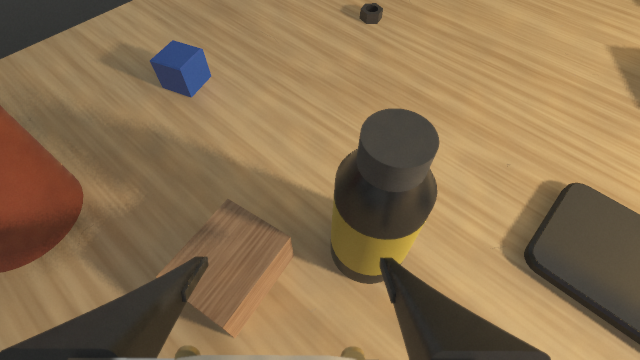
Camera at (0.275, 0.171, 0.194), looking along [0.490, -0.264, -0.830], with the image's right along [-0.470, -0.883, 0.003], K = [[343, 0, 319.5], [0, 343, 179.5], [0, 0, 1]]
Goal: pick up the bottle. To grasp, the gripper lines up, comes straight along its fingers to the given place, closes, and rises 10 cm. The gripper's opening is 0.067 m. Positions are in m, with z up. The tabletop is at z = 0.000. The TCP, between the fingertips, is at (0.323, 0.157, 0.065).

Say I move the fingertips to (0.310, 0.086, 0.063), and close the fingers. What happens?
A finger hits the bottle on the way in.

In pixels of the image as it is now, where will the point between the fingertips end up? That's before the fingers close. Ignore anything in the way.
(456, 213)

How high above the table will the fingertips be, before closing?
0.063 m
